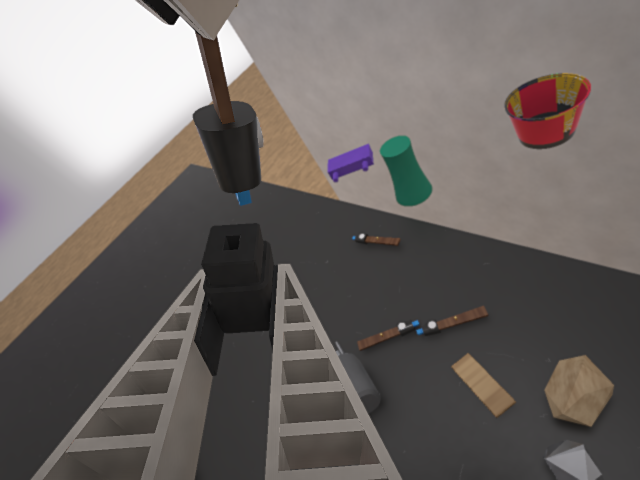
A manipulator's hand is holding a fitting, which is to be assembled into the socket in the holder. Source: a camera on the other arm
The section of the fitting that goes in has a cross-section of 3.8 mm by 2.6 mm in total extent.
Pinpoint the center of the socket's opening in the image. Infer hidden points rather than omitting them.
(231, 242)
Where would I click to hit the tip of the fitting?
(244, 199)
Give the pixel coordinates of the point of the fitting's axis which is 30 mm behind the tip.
(208, 48)
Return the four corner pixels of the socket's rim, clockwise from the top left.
(225, 235), (240, 234), (237, 248), (222, 249)
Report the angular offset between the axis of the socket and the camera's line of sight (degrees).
48 degrees
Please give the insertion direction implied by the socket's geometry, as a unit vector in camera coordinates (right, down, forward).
[0.03, 0.72, 0.69]
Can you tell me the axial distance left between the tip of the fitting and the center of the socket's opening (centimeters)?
0.47 cm
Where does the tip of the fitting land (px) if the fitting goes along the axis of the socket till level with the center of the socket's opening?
(247, 216)
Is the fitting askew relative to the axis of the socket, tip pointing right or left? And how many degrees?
0 degrees
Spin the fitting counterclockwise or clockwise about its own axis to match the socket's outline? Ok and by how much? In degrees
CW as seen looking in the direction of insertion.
clockwise, 20 degrees
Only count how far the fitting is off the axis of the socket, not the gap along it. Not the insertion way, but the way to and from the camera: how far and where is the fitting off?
7.3 mm too far from the camera
